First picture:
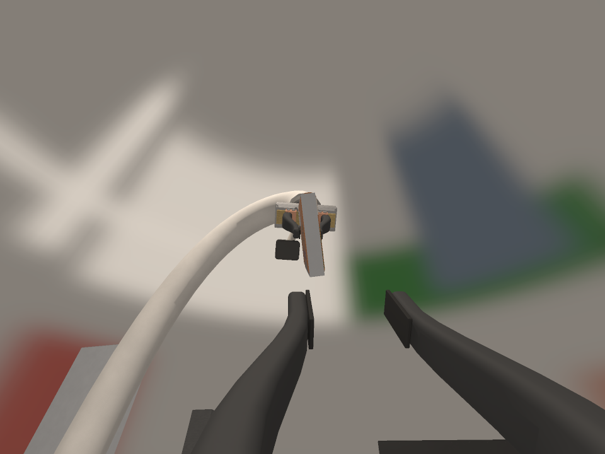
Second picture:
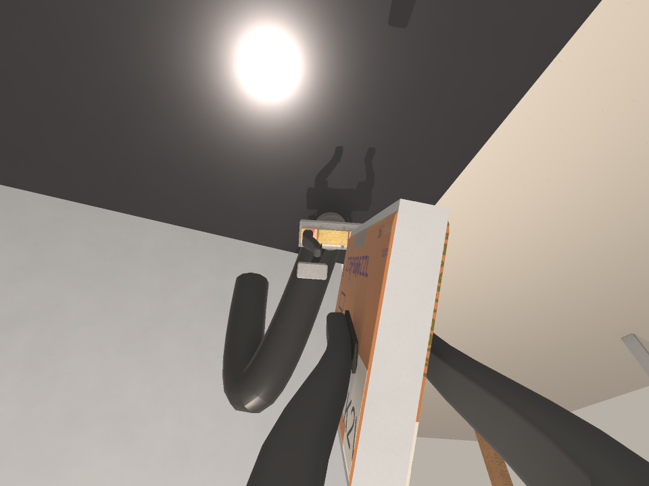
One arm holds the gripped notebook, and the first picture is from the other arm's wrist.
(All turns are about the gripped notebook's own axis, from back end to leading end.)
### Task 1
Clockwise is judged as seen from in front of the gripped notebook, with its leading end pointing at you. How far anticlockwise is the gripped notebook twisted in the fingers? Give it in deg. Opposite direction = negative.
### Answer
10.1

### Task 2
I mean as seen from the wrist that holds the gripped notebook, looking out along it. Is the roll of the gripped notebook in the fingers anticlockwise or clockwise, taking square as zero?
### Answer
Clockwise

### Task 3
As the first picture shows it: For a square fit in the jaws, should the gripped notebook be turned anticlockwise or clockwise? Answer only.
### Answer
Clockwise

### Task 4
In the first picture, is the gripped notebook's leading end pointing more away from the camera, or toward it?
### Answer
Toward

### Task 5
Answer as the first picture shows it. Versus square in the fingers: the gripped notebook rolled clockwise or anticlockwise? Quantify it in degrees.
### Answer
10.1° anticlockwise
